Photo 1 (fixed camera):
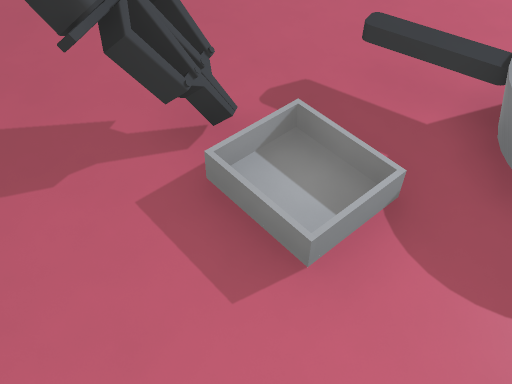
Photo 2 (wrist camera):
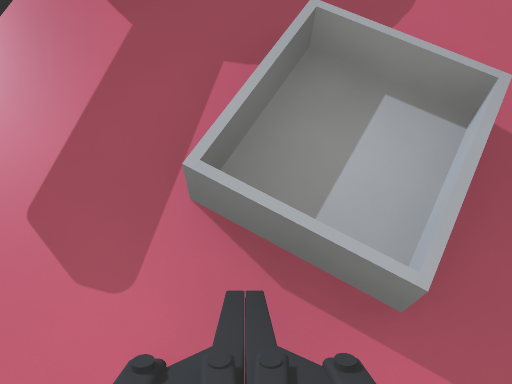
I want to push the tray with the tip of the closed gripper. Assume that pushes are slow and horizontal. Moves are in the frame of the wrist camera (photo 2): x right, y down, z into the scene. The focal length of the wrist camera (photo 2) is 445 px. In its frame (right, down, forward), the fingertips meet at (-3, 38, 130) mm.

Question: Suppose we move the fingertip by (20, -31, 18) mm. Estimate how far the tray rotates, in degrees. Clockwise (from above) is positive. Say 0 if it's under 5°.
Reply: 0
